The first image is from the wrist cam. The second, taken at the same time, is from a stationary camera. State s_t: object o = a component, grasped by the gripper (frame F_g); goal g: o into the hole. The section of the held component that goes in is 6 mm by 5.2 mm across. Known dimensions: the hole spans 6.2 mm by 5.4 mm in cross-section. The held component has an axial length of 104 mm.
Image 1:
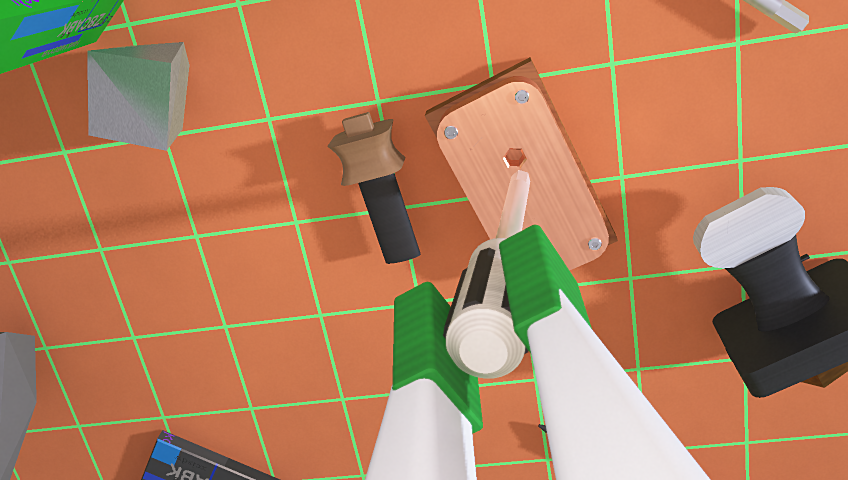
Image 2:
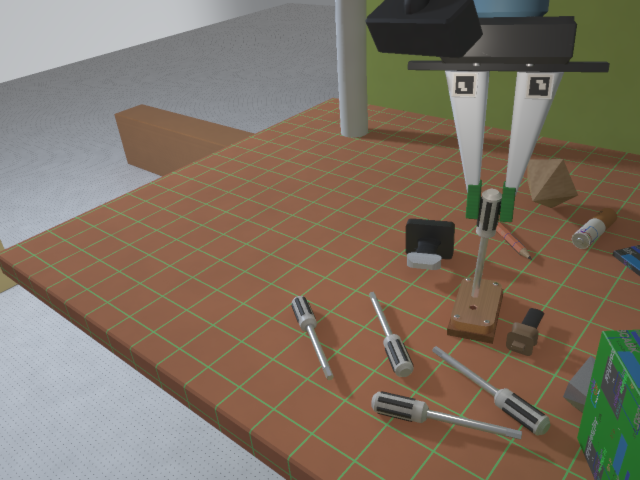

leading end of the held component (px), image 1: (520, 178)
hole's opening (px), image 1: (514, 158)
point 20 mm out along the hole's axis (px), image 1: (516, 179)
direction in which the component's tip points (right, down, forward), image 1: [0.18, -0.38, 0.91]
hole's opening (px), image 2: (473, 307)
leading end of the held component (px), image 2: (474, 295)
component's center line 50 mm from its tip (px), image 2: (482, 249)
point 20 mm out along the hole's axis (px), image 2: (474, 288)
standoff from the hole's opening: 9.4 mm
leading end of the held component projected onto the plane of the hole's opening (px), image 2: (474, 304)
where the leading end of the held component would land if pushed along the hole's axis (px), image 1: (520, 169)
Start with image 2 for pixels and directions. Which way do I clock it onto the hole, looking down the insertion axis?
Counterclockwise
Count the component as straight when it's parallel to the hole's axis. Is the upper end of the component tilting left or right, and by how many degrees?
Right, 4 degrees
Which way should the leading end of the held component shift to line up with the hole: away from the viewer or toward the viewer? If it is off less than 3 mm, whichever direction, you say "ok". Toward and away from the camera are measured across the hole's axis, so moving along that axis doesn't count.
toward
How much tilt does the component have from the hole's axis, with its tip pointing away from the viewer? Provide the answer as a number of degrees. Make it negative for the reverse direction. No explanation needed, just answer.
4
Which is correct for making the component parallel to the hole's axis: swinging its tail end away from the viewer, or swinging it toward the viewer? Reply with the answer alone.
away
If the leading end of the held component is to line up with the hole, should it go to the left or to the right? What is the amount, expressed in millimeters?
left, 0.5 mm
